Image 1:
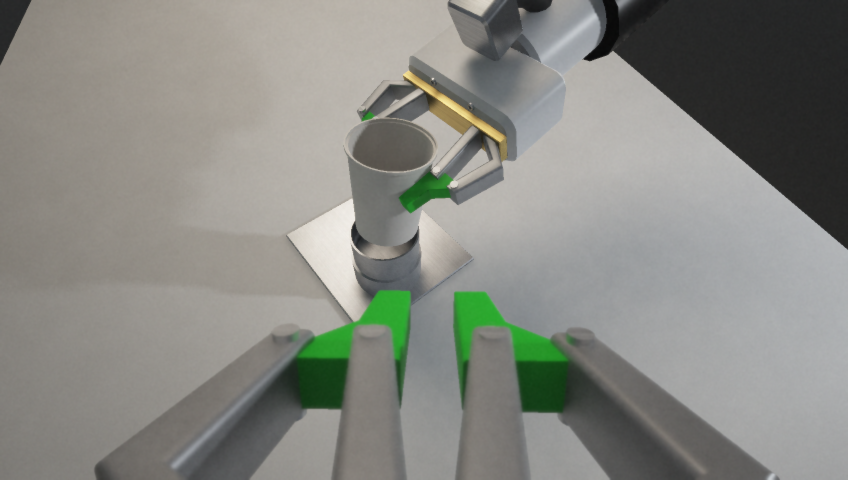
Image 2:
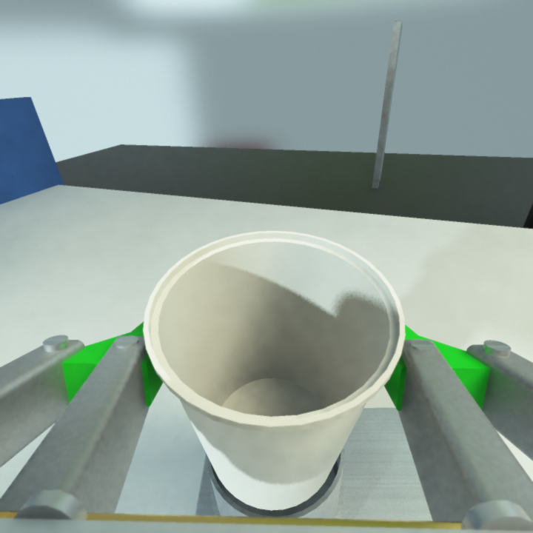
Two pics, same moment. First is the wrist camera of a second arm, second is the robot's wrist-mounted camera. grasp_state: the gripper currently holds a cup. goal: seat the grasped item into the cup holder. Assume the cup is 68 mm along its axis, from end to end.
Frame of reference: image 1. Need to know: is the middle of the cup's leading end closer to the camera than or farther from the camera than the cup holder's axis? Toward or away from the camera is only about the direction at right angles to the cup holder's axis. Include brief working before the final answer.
Image 1: tip at [387, 223], cup holder at [384, 231]
Image 2: tip at [272, 433], cup holder at [274, 439]
Let g be the gap along the axis, d the offset away from image 1's camera, and s the offset to the right in image 1
s ≈ 2.6 mm
In image 1 it looks 5.6 mm out along the axis: 0.6 g + 0.8 d - 0.01 s = 5.6
In image 2 it looks 1.8 mm out along the axis: 0.5 g - 0.5 d - 0.71 s = 1.8
Solving: g = 8.2 mm, d = 0.9 mm
Final answer: farther
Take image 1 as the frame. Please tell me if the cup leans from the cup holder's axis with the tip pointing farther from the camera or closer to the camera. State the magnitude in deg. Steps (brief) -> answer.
Tip at [387, 223]
50 mm back along its center line: [390, 167]
If it were straight, that would be at [383, 173]
The difference has a component of 6.0 px farther from the camera
At about 1.15 px/mm, that's 6.0 / 1.15 = 5.2 mm
Its top leans asin(5.2 / 50) = 6° that way, so its tip points closer to the camera
Final answer: closer, 6°
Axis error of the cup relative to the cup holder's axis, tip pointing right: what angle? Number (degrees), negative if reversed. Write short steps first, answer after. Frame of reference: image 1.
Tip at [387, 223]
50 mm back along its center line: [390, 167]
If it were straight, that would be at [383, 173]
The difference has a component of 7.8 px right
At about 1.62 px/mm, that's 7.8 / 1.62 = 4.8 mm
Its top leans asin(4.8 / 50) = 6° that way, so its tip points left
Final answer: -6
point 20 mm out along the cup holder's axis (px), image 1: [382, 213]
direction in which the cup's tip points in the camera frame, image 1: [-0.11, 0.66, 0.74]
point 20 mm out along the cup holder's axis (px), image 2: [272, 406]
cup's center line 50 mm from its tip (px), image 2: [272, 347]
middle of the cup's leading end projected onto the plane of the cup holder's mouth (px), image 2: [273, 446]
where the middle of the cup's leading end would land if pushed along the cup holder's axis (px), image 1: [387, 229]
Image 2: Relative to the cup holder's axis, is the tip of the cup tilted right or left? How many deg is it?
left, 2°
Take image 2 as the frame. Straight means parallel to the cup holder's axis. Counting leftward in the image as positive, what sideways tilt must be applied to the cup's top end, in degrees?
2°
